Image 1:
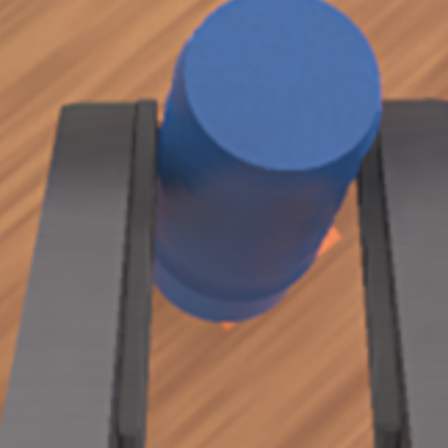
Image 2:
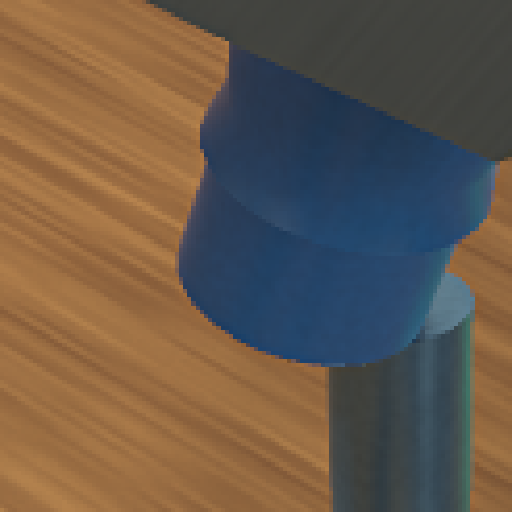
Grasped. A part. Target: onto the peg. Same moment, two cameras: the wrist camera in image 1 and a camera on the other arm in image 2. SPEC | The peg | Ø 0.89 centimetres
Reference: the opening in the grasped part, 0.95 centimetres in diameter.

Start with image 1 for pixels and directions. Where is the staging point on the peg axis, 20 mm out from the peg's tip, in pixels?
[216, 168]

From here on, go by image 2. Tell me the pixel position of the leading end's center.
[300, 286]

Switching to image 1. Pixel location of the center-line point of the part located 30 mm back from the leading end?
[267, 121]

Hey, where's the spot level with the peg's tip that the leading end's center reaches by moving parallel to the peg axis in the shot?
[222, 249]

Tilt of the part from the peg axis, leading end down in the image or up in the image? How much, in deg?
Down, 17.1°

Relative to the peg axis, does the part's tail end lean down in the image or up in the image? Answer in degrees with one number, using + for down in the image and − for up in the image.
-17.1

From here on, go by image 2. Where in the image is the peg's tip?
[398, 303]

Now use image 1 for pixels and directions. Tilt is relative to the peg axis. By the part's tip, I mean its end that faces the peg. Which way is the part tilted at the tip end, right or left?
Left

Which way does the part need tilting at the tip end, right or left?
Right

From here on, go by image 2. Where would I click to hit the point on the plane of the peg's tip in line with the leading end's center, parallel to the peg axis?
[301, 323]

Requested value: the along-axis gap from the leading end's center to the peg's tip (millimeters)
2.6 mm

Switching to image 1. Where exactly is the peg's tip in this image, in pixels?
[220, 188]

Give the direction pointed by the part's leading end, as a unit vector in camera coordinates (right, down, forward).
[-0.15, 0.43, 0.89]

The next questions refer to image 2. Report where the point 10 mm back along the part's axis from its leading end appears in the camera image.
[350, 149]

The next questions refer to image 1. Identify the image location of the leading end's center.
[221, 247]

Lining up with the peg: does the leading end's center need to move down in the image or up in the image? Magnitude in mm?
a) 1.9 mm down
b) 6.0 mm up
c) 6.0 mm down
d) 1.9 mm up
b

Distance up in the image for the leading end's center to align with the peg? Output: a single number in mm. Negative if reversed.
6.0

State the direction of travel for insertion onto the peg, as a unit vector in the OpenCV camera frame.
[-0.01, 0.15, 0.99]

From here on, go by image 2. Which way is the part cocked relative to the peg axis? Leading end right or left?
Left

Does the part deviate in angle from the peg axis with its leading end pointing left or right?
Left

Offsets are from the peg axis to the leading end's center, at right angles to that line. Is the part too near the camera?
Yes

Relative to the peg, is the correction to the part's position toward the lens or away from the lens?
Away from the lens
